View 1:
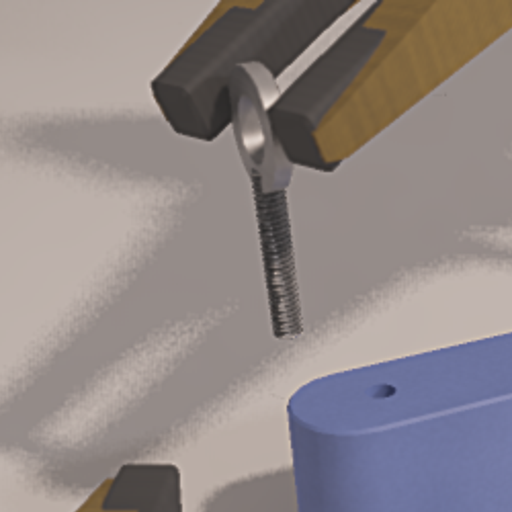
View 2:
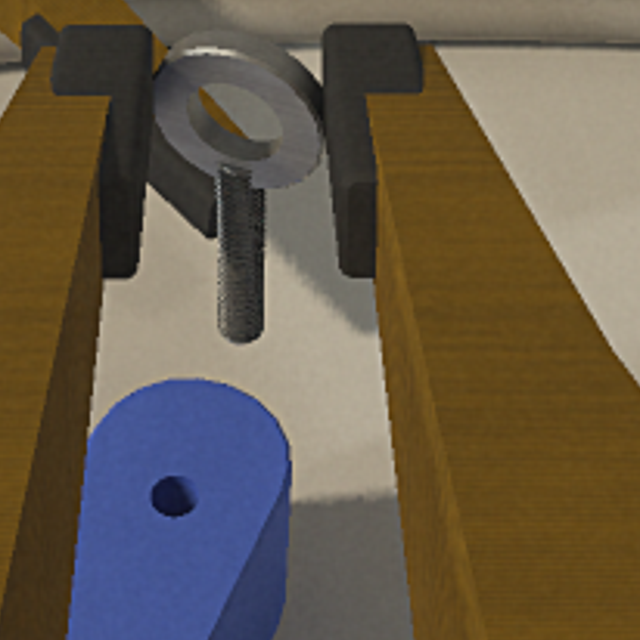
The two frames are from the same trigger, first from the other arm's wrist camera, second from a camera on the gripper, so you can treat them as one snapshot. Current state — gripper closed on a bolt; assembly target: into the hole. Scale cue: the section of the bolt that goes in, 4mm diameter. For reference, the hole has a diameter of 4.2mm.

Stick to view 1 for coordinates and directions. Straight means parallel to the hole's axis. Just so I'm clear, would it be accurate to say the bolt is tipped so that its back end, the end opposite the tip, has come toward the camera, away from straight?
Yes
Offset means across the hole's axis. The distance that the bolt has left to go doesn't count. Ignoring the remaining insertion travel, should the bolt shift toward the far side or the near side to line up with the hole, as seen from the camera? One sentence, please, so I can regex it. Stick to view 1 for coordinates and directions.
It should shift toward the far side.
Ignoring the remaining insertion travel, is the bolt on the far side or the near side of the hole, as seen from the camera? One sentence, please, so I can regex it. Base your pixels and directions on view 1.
It is on the near side.
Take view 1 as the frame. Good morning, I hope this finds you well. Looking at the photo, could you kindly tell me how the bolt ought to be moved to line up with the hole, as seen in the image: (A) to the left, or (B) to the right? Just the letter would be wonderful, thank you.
B
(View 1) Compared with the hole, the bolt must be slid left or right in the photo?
Right
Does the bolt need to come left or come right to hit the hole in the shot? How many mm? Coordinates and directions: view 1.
Right, 11.3 mm
